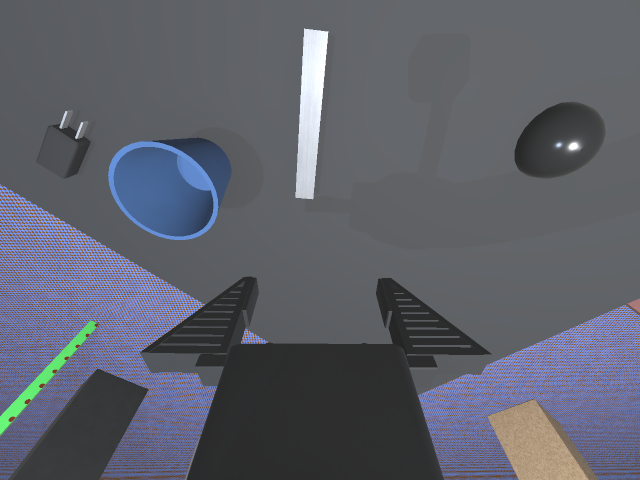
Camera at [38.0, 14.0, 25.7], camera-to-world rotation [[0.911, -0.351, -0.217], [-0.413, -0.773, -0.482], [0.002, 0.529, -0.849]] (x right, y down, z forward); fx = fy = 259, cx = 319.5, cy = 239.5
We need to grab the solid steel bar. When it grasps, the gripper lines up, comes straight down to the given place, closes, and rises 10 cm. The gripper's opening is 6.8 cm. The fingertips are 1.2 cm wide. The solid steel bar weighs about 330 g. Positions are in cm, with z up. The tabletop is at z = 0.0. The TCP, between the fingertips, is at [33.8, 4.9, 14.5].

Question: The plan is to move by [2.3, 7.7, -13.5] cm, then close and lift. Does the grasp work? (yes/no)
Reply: yes

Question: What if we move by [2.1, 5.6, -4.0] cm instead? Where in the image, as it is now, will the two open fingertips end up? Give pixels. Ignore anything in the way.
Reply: [252, 160] and [369, 161]

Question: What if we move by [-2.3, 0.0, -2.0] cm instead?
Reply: [234, 275] and [337, 275]
